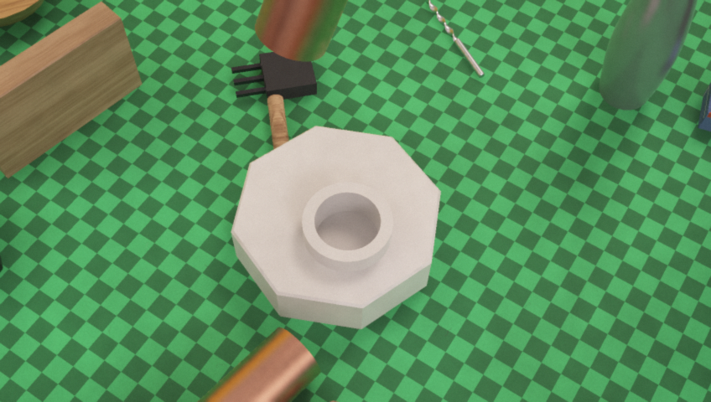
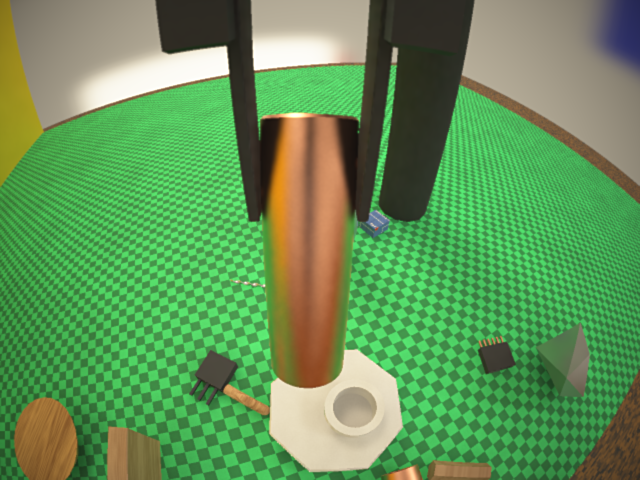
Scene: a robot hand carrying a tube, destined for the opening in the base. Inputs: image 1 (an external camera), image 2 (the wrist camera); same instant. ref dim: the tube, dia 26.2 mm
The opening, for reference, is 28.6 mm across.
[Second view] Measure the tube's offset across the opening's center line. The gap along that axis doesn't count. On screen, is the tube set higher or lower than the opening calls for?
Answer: lower
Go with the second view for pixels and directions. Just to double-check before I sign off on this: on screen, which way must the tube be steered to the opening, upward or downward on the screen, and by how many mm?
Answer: Upward, 4.8 mm
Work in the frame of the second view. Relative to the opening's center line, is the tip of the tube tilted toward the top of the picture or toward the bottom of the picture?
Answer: down
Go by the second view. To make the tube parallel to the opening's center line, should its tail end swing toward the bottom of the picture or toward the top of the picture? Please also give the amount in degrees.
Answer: 24.3° down
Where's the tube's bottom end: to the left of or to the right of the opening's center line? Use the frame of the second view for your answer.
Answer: left
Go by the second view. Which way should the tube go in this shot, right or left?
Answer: It should go right.
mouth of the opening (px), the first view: (347, 220)
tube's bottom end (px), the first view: (291, 36)
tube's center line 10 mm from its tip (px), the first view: (300, 13)
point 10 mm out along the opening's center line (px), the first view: (347, 209)
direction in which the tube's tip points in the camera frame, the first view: [-0.36, 0.66, 0.66]
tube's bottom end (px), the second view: (307, 362)
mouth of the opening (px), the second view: (355, 406)
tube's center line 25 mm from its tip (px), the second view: (307, 306)
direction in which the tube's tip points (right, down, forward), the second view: [-0.02, 0.94, 0.34]
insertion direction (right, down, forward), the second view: [-0.02, 0.72, 0.70]
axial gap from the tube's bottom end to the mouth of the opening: 92.2 mm
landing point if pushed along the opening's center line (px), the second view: (308, 414)
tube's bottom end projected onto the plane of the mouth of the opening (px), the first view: (301, 177)
